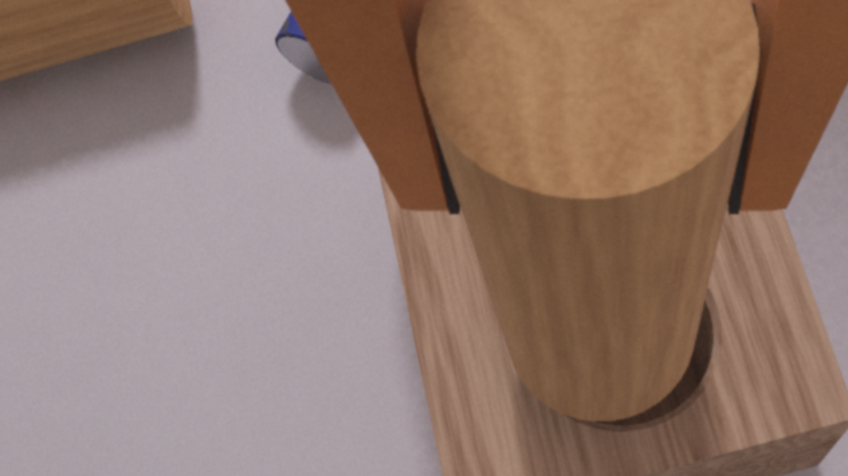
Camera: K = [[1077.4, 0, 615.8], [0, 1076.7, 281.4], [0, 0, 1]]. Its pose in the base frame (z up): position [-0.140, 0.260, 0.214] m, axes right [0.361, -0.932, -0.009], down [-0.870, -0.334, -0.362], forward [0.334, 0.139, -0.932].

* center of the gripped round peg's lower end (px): (600, 328)
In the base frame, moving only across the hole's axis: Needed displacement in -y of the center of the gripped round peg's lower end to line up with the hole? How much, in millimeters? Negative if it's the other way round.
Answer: 2.6
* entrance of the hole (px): (621, 332)
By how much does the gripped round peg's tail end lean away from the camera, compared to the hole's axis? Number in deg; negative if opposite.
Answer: -1
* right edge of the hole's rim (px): (714, 328)
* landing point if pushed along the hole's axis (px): (601, 340)
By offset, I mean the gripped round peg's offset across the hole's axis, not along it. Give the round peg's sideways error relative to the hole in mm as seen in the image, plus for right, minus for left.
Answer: -3.4 mm
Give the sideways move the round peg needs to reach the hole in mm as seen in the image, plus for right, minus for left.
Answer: +3.4 mm
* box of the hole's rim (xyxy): [528, 247, 713, 422]
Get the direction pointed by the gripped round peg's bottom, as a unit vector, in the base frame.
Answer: [0.01, 0.01, -1.00]
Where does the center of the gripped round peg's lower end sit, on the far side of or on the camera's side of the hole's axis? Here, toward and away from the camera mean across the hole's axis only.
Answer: camera's side
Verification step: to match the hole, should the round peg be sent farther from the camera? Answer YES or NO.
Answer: YES
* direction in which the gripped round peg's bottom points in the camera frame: [0.00, 0.35, 0.94]
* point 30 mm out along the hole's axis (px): (620, 266)
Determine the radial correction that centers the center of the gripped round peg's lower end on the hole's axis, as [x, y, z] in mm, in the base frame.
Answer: [2.6, -2.6, 0.0]
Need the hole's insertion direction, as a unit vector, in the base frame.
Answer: [0.00, 0.00, -1.00]
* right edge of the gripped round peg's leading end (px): (694, 324)
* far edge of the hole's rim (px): (617, 247)
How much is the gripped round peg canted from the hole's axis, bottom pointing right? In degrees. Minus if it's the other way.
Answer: 0
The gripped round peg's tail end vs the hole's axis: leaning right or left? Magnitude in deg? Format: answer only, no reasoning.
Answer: 0°
